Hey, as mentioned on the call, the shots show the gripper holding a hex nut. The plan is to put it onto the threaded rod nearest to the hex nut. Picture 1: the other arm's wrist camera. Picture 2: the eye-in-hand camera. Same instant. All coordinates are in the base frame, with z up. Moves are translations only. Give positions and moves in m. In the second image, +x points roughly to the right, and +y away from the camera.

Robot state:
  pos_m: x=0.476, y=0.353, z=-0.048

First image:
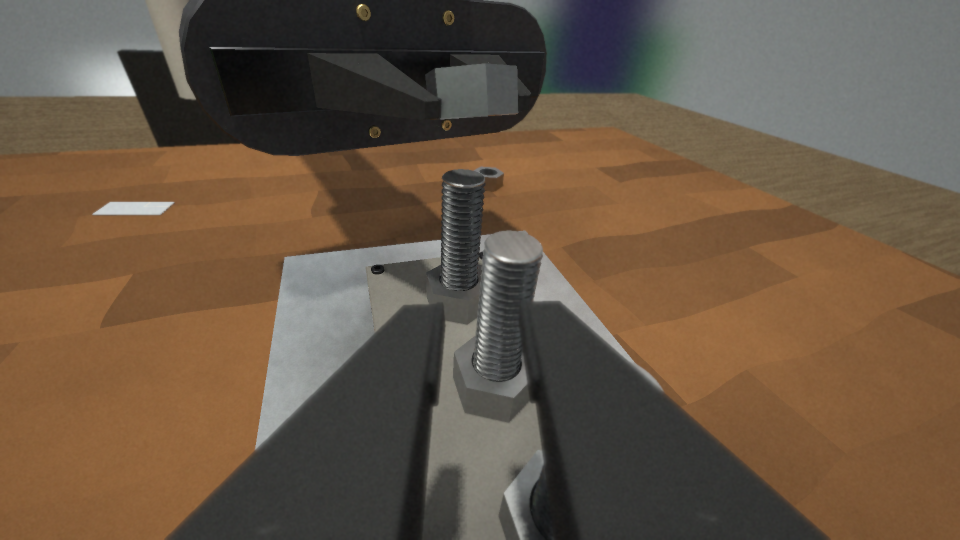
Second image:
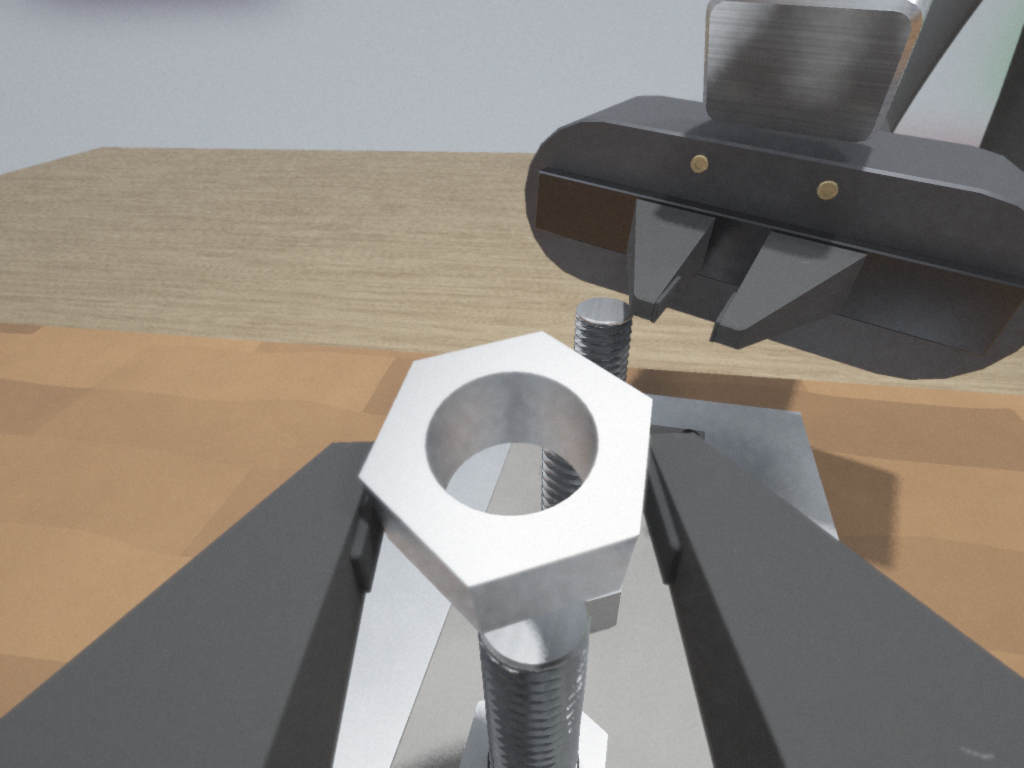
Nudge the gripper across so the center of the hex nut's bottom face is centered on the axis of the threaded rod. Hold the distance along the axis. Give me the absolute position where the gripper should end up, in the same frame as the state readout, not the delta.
x=0.478, y=0.353, z=-0.048
